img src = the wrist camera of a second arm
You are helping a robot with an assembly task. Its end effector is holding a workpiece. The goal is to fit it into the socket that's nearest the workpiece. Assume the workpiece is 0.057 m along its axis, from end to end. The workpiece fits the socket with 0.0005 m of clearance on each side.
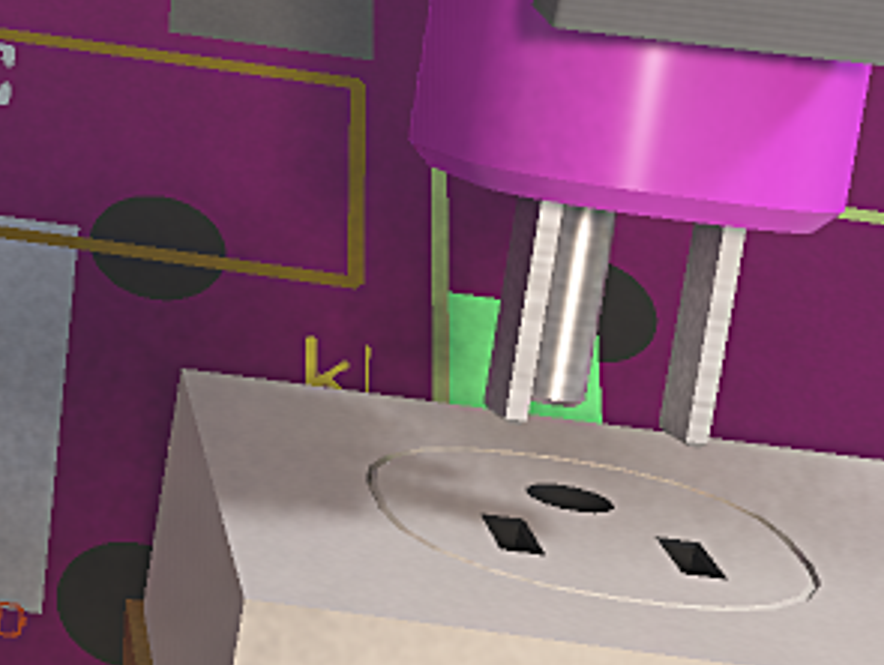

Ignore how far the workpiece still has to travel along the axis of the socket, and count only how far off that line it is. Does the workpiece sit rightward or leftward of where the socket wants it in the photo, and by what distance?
Leftward, 2.4 mm
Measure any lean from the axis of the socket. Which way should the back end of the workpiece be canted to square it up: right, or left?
It should be canted right.
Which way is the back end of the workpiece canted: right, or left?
It's canted left.
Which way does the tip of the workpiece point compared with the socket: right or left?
Right
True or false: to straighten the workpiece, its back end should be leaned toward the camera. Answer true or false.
true
